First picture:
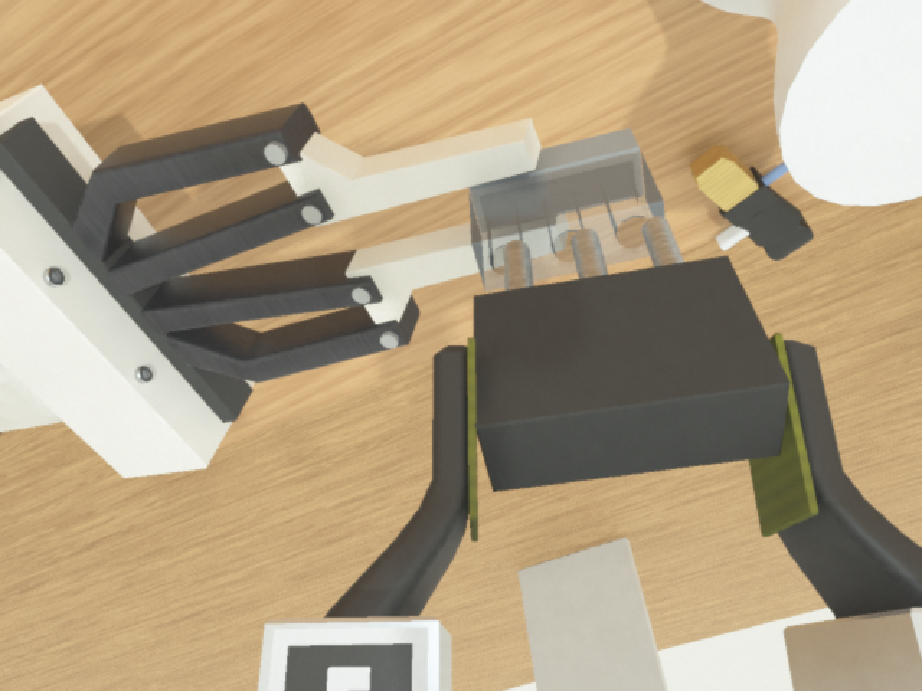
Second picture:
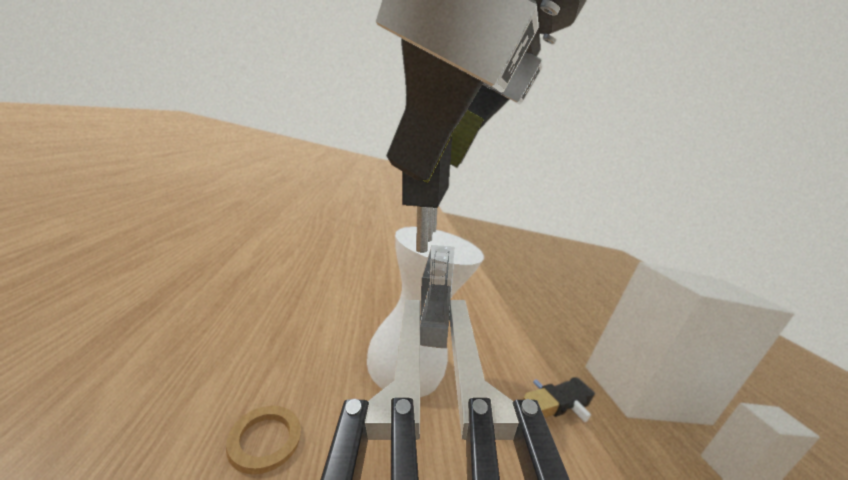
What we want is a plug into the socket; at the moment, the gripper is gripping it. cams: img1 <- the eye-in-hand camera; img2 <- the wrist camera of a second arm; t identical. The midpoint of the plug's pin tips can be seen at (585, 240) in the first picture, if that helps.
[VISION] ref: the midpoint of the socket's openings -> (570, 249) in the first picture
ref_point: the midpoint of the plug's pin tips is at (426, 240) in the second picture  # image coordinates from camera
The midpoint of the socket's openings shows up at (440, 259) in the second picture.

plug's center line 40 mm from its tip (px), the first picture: (623, 405)
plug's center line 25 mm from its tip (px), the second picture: (429, 182)
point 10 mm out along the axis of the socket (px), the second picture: (441, 237)
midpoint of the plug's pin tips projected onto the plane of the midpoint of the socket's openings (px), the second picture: (426, 256)
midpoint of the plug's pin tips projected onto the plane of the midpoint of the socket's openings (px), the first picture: (578, 217)
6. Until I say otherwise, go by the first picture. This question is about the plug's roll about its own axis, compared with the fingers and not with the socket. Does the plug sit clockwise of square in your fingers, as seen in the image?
No
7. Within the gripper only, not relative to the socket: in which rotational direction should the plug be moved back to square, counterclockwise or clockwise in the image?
Clockwise
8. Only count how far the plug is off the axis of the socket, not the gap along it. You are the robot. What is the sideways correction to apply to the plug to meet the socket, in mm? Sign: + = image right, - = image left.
-2.8 mm
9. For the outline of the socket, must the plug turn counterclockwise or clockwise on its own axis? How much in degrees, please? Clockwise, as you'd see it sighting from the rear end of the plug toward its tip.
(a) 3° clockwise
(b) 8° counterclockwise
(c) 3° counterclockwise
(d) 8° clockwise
c
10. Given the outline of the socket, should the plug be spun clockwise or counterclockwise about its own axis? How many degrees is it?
counterclockwise, 3°
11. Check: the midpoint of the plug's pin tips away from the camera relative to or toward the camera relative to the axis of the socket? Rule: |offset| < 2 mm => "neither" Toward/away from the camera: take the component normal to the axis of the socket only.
toward
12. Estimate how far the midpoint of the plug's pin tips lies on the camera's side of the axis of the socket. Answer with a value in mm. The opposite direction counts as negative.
6.2
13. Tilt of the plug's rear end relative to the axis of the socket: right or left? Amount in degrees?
left, 1°
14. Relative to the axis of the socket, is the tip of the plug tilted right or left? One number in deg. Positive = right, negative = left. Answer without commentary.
1
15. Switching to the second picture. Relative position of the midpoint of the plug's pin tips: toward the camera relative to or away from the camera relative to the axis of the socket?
away
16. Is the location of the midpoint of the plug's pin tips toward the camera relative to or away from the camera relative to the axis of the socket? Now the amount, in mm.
away, 3.0 mm
